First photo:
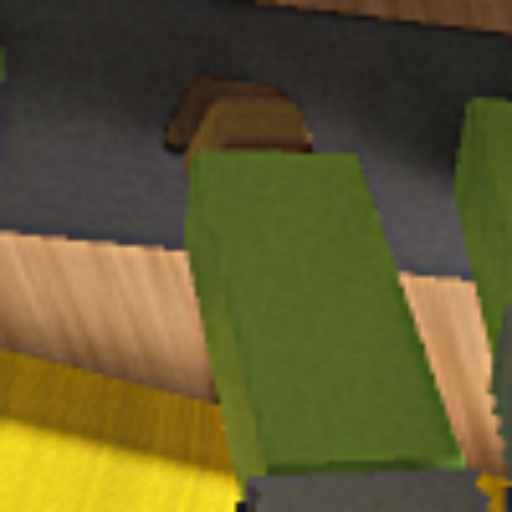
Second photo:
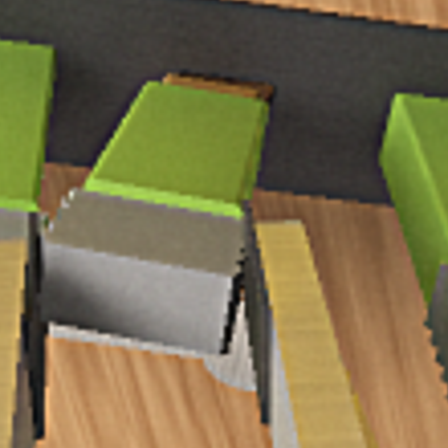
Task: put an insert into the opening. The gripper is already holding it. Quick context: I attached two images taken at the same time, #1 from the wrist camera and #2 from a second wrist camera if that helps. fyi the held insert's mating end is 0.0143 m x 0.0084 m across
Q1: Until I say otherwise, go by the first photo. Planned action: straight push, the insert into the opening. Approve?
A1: No. Tilt the insert's back end 9° to the left and 11° toward the viewer, pivoting on its leading end. Move the insert 1.8 mm to the left. Then guide it straight in.
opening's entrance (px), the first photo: [234, 120]
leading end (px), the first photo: [251, 132]
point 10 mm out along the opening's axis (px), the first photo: [233, 158]
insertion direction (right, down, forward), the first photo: [-0.07, -0.52, 0.85]
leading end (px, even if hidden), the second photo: [210, 109]
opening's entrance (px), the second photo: [221, 106]
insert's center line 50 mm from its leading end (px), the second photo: [164, 221]
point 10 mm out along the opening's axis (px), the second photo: [225, 137]
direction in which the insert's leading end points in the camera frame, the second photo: [0.14, -0.26, 0.96]
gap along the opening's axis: 1.9 mm
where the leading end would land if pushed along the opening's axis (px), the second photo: [209, 103]
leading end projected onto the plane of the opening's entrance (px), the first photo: [251, 125]
